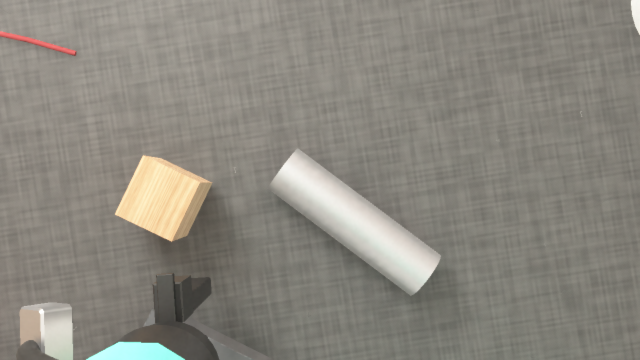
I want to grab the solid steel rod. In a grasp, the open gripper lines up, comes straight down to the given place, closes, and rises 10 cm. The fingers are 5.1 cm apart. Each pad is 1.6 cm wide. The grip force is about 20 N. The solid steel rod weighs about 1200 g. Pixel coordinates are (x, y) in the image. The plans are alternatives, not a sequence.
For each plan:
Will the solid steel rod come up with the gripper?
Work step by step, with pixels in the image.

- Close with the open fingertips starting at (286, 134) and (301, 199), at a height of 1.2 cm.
Way in: a finger hits the solid steel rod at (310, 198).
Answer: No

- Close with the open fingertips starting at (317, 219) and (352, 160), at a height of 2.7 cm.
Way in: a finger hits the solid steel rod at (324, 223).
Answer: No
